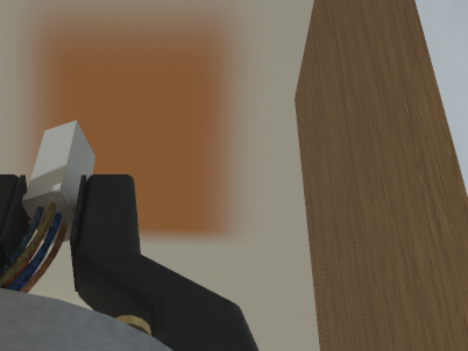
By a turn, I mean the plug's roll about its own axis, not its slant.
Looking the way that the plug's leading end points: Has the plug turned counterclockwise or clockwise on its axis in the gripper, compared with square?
counterclockwise
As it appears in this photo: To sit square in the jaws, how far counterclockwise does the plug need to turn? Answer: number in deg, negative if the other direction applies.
-20
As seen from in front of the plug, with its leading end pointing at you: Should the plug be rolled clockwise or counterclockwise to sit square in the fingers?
counterclockwise
